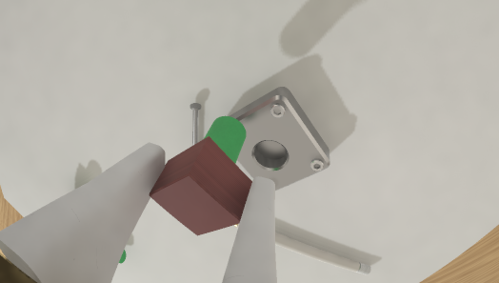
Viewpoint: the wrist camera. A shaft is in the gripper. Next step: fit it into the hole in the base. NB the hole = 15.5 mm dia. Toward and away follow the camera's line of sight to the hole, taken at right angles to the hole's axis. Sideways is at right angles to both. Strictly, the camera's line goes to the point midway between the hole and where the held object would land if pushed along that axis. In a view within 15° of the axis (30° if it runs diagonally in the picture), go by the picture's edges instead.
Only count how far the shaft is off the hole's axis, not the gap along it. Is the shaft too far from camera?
No
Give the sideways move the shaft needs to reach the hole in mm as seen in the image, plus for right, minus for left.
+20.2 mm
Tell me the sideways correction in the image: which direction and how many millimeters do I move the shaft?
Right, 20.2 mm
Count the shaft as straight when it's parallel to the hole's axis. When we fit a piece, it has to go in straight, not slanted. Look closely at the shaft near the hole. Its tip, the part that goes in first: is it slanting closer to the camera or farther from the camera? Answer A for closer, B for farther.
A
